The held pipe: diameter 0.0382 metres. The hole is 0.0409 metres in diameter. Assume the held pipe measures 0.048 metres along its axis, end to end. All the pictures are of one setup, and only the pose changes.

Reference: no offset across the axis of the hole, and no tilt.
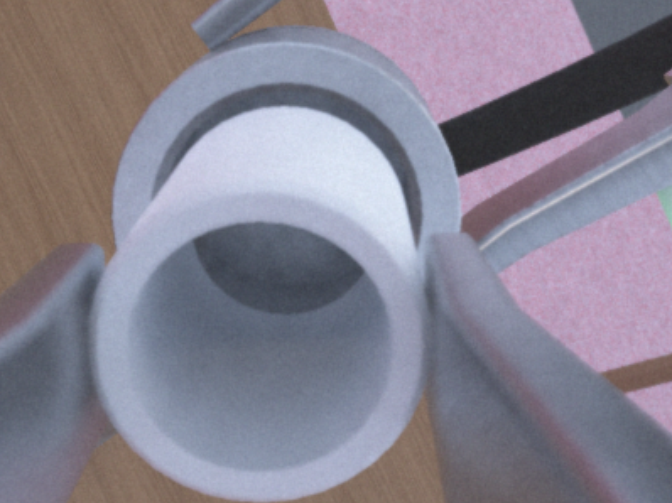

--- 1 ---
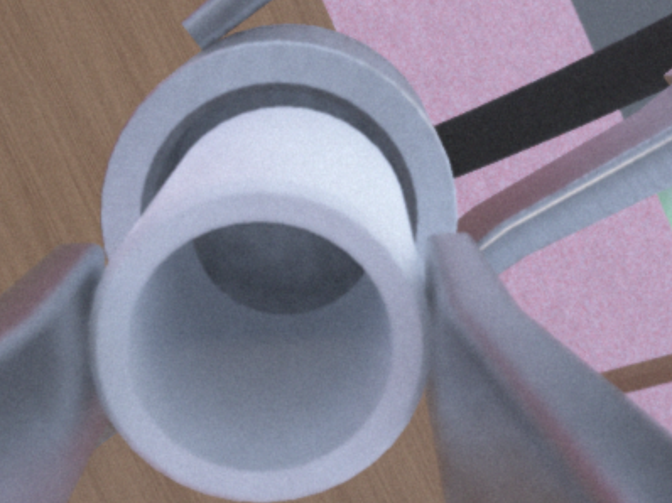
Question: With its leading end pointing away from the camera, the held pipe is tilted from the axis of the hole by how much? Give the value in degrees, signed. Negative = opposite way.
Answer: 0

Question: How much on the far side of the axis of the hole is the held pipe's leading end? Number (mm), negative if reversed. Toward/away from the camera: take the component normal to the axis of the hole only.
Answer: 0.4

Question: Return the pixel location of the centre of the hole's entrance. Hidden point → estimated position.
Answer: (280, 219)

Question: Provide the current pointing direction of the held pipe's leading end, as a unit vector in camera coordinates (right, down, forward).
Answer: [-0.06, -0.17, 0.98]

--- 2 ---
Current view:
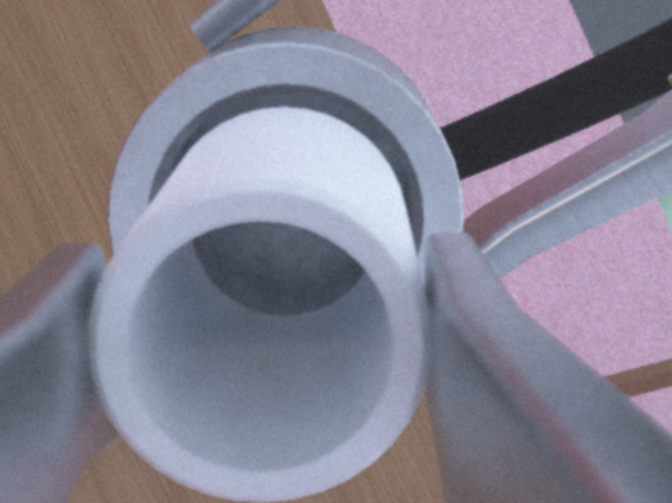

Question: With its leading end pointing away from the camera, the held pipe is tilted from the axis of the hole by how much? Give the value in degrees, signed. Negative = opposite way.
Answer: 0

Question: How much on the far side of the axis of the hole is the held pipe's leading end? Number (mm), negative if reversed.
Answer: 0.3

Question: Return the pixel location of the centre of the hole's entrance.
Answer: (286, 220)

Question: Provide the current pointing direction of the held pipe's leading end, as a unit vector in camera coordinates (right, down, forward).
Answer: [-0.06, -0.17, 0.98]
